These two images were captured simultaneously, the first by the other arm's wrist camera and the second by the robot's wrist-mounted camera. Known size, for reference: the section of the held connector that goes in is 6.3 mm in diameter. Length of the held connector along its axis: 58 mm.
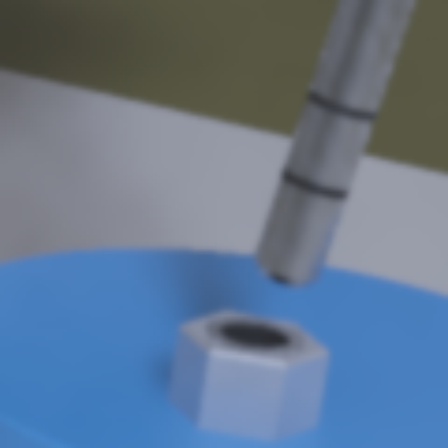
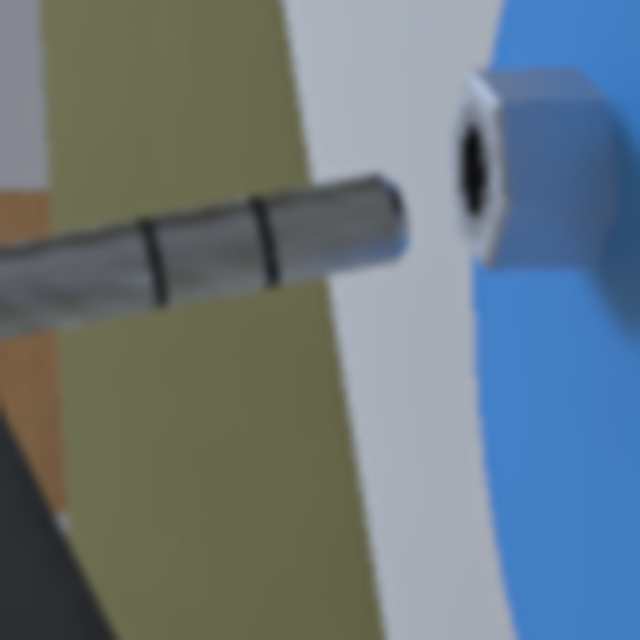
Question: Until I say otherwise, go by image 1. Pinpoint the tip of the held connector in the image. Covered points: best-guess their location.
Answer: (282, 278)
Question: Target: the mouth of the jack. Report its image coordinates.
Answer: (254, 336)
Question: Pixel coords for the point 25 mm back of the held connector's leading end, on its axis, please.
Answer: (371, 18)
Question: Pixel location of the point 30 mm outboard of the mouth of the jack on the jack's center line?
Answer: (306, 15)
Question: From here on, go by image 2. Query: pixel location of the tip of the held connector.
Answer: (401, 214)
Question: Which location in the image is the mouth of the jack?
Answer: (473, 170)
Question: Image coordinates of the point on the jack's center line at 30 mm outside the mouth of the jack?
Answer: (29, 185)
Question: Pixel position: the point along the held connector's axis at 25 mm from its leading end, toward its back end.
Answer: (34, 285)
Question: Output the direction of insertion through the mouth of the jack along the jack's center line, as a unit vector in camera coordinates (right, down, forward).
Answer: [1.00, -0.03, -0.01]
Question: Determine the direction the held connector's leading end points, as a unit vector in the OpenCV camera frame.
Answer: [0.98, -0.20, -0.08]
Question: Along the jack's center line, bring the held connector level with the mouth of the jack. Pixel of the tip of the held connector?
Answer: (476, 212)
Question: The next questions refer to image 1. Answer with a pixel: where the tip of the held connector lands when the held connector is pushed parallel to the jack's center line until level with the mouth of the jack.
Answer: (274, 331)
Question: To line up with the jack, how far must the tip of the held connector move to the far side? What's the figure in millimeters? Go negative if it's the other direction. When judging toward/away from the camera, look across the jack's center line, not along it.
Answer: -2
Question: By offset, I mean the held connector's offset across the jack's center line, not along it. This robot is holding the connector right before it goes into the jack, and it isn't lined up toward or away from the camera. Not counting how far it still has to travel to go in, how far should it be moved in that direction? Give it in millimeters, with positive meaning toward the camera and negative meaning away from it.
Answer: +2 mm
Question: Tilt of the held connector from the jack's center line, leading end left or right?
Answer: Left
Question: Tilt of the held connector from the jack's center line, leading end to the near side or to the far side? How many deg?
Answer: Near side, 4°
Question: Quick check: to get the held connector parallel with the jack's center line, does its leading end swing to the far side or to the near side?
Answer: Far side
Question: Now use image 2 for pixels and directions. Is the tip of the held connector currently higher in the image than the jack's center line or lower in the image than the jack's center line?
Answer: Lower
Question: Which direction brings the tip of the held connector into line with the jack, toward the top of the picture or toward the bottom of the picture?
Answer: Up
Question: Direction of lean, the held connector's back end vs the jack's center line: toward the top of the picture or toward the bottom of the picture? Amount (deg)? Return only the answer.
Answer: Down, 9°
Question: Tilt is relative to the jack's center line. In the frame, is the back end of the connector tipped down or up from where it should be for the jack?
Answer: down
